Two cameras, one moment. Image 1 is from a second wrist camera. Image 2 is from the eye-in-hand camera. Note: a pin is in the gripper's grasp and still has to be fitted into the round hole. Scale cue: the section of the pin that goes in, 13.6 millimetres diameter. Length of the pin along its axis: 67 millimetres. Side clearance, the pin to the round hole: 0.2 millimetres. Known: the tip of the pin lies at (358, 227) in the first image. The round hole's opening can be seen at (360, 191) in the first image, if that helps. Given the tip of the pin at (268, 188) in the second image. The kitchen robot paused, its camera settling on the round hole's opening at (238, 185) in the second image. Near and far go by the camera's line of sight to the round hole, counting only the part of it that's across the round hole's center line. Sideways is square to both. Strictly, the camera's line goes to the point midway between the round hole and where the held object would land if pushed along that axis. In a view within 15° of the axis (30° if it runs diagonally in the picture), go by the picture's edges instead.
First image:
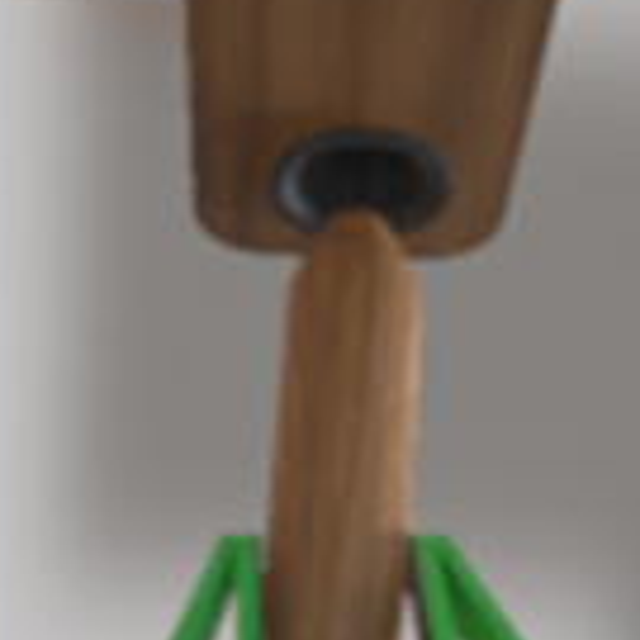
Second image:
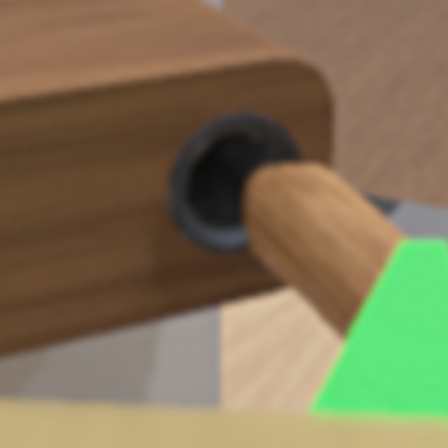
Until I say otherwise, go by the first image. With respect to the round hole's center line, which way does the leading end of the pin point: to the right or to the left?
right

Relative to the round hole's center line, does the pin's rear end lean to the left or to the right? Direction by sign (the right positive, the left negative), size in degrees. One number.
-2

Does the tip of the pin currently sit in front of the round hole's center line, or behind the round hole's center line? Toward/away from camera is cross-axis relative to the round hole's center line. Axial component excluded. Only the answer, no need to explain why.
behind

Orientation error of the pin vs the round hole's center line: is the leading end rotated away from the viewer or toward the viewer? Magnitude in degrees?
away, 3°

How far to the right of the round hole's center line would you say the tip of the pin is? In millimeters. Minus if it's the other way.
-0.2
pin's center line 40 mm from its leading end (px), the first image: (334, 575)
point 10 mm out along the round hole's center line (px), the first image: (358, 274)
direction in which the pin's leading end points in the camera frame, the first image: [0.09, -0.89, 0.45]
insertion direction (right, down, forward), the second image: [-0.54, -0.39, 0.74]
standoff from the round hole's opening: 2.5 mm
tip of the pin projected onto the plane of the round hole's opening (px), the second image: (258, 181)
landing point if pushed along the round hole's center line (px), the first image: (358, 207)

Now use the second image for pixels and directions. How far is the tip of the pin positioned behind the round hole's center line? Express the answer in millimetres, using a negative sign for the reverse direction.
2.1

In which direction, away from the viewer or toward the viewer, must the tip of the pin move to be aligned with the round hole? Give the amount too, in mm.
toward, 2.1 mm
